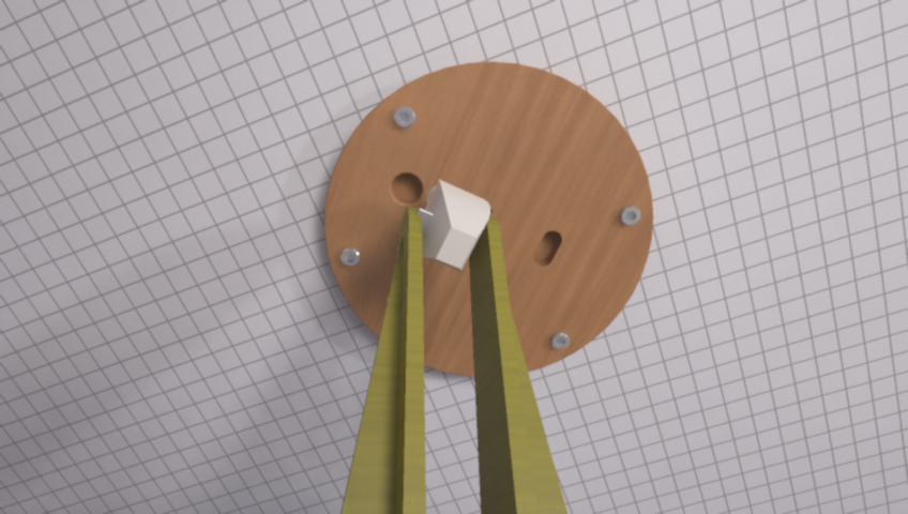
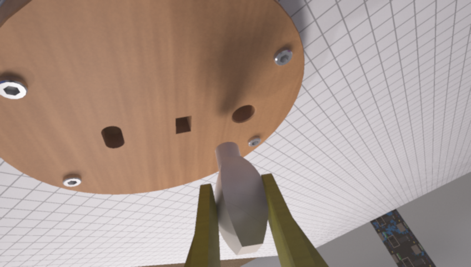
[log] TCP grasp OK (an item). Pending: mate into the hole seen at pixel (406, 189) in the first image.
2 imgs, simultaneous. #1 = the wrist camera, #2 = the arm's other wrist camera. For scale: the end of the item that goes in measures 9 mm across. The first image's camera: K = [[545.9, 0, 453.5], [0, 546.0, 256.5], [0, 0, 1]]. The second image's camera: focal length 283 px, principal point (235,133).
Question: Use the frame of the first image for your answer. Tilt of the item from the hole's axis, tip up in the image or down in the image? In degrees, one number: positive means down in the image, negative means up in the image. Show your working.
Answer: Tip at (442,199)
30 mm back along its center line: (453,237)
If it were straight, that would be at (437,229)
The difference has a component of 8.2 px down in the image
At about 4.0 px/mm, that's 8.2 / 4.0 = 2.0 mm
Its rear end leans asin(2.0 / 30) = 4° that way, so its tip points up in the image
Final answer: -4
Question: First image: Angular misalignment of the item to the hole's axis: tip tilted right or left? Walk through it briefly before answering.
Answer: Tip at (442,199)
30 mm back along its center line: (453,237)
If it were straight, that would be at (437,229)
The difference has a component of 15.6 px right
At about 4.19 px/mm, that's 15.6 / 4.19 = 3.7 mm
Its rear end leans asin(3.7 / 30) = 7° that way, so its tip points left
Final answer: Left
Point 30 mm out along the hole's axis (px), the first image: (394,215)
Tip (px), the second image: (226,148)
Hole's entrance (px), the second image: (244,114)
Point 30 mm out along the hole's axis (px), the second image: (275,179)
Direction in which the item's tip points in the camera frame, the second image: [-0.20, -0.79, 0.58]
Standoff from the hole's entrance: 11.2 mm
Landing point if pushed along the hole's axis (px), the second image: (217,125)
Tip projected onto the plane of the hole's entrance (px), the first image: (443,190)
